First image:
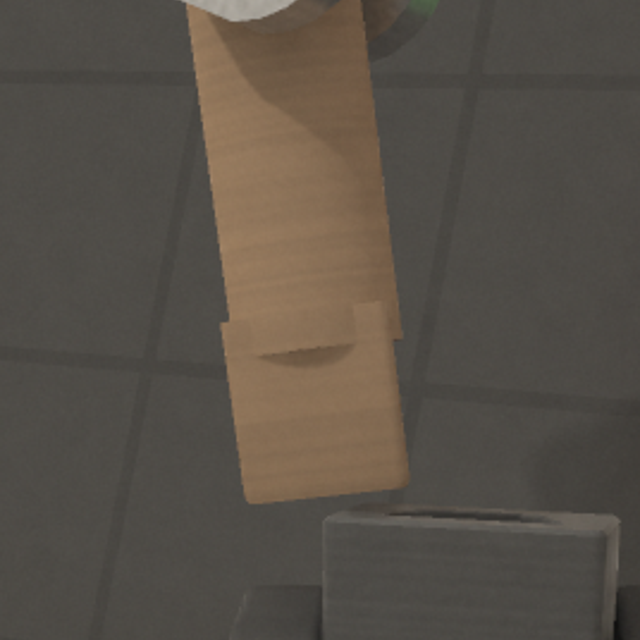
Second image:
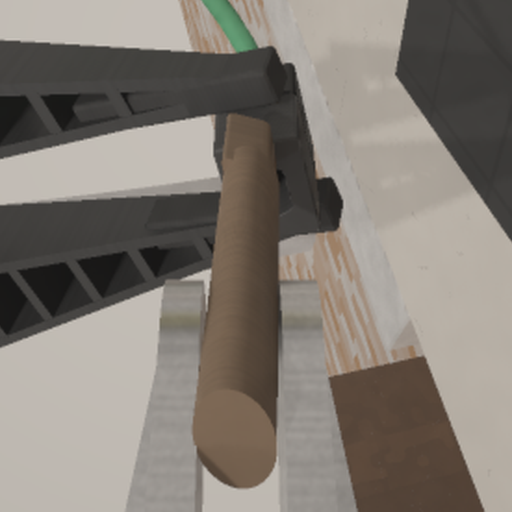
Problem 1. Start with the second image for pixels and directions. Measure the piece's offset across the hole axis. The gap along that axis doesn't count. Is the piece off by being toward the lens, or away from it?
Toward the lens, 11.5 mm.
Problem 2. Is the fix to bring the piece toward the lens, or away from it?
Away from the lens, 11.5 mm.
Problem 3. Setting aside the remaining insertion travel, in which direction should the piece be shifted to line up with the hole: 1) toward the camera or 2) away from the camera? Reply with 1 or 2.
2
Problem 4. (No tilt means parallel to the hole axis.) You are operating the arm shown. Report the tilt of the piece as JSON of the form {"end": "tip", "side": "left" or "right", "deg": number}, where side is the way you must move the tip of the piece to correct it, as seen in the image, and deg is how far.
{"end": "tip", "side": "left", "deg": 1.6}
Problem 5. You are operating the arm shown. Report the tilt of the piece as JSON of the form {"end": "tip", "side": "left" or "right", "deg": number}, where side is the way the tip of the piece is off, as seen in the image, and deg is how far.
{"end": "tip", "side": "right", "deg": 1.6}
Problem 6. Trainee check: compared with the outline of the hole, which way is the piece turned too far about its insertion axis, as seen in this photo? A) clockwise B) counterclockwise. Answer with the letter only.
A
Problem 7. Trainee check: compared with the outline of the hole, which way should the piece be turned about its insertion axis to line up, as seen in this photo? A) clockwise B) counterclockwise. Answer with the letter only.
B
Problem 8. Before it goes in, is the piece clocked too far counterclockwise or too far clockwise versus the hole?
clockwise
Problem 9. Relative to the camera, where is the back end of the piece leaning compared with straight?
Toward the camera
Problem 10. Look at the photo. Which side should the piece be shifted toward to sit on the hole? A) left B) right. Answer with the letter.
B
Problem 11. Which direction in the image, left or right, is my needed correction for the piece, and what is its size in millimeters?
Right, 2.5 mm
